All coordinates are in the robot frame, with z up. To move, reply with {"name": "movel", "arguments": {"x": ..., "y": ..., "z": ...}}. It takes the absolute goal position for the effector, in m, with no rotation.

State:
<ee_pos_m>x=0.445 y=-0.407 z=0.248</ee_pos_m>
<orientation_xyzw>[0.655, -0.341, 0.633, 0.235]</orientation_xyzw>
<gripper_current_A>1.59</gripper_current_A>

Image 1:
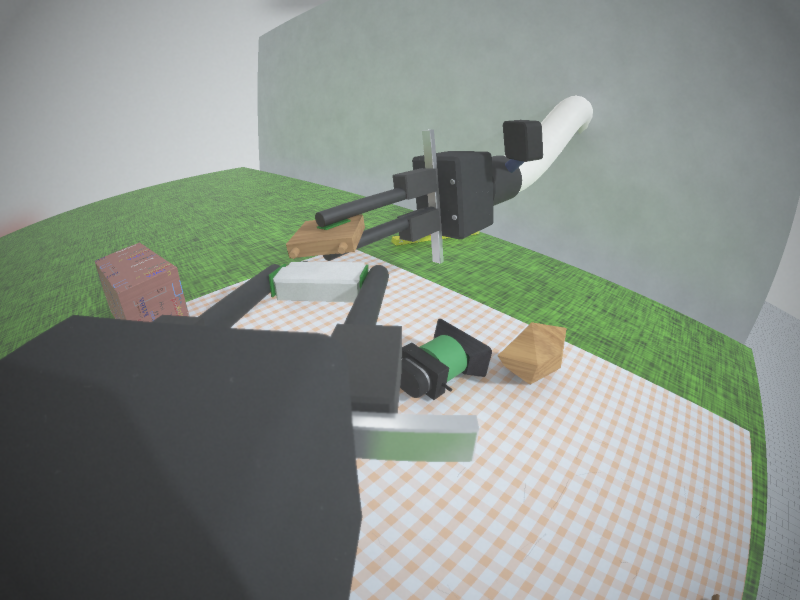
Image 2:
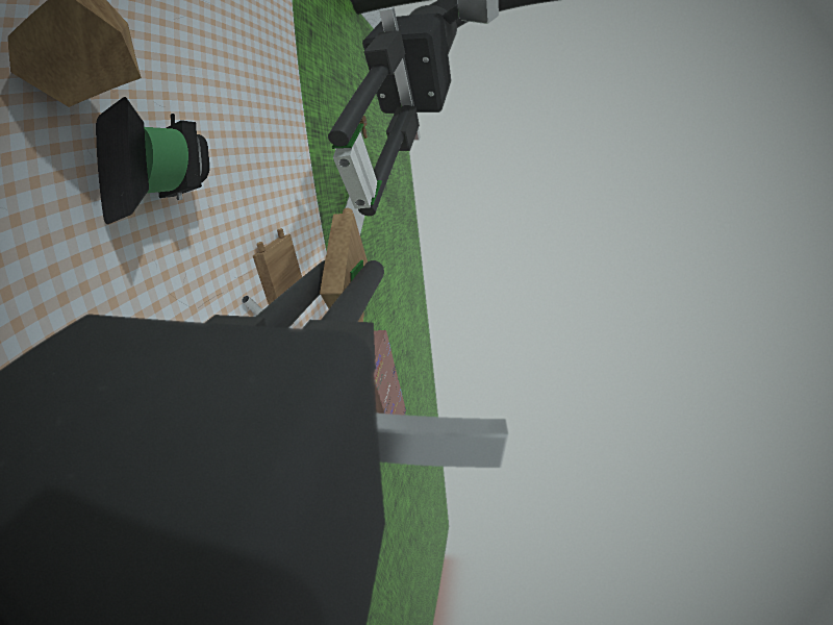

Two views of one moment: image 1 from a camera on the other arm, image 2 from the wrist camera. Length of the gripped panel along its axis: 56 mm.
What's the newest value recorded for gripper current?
1.59 A
